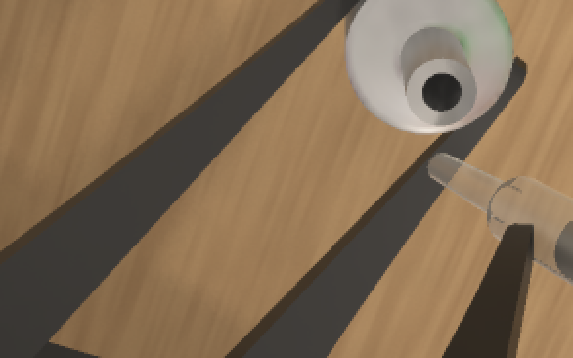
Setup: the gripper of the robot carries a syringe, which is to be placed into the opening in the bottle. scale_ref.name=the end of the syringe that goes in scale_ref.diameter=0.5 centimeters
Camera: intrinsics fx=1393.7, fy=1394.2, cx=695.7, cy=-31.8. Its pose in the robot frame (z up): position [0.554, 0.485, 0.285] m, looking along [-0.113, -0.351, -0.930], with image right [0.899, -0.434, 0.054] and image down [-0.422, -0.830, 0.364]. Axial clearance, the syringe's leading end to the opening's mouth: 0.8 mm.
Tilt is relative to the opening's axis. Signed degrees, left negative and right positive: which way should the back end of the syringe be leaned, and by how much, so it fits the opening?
-19.9°
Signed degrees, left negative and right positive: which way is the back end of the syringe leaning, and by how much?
+19.9°
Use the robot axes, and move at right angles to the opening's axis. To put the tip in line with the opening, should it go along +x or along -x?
+x
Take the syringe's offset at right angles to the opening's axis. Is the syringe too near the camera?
No
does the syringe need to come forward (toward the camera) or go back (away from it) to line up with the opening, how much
forward, 10.5 mm
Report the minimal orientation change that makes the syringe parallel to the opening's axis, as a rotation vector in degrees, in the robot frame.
[-8, -18, 4]
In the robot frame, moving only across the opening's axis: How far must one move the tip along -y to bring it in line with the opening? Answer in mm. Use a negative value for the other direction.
-9.3
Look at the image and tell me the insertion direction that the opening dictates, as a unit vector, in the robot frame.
[-0.26, -0.10, -0.96]
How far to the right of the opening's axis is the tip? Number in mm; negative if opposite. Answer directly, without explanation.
-2.8
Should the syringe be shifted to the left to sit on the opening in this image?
No
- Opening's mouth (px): (441, 92)
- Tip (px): (440, 166)
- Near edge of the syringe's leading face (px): (437, 153)
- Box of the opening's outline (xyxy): [422, 73, 461, 111]
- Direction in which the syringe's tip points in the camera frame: [-0.56, -0.12, 0.82]
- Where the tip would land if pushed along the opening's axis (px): (440, 164)
